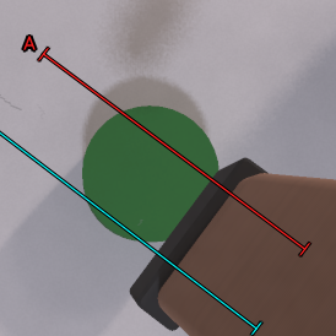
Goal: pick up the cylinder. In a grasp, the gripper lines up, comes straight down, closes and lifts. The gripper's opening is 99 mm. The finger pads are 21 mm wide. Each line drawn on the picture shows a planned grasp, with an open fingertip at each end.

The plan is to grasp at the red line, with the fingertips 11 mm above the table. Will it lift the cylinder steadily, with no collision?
Yes
